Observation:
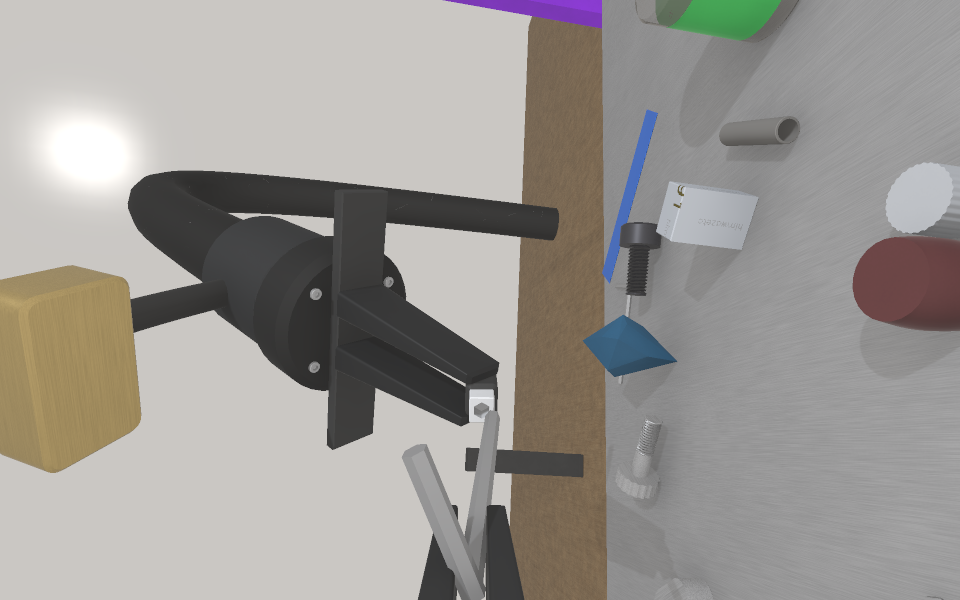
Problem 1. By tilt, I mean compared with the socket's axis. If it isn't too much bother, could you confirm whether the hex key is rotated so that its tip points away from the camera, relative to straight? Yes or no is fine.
Yes
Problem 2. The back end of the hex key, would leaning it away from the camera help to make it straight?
Yes
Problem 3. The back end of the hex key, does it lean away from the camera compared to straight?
No
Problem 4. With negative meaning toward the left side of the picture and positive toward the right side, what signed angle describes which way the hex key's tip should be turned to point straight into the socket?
-5°
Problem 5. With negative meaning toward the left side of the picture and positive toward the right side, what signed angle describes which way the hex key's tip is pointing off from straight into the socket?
+5°
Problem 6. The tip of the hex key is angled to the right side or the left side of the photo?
It is angled to the right side.
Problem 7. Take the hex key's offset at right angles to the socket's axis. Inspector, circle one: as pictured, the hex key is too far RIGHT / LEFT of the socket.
Right
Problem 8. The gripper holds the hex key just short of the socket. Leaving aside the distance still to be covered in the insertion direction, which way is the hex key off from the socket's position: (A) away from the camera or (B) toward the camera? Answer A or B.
A
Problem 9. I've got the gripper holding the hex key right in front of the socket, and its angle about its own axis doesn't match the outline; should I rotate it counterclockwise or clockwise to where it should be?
Rotate it 21° clockwise.
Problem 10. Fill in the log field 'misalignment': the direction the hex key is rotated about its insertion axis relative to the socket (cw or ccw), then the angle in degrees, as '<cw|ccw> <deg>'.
ccw 21
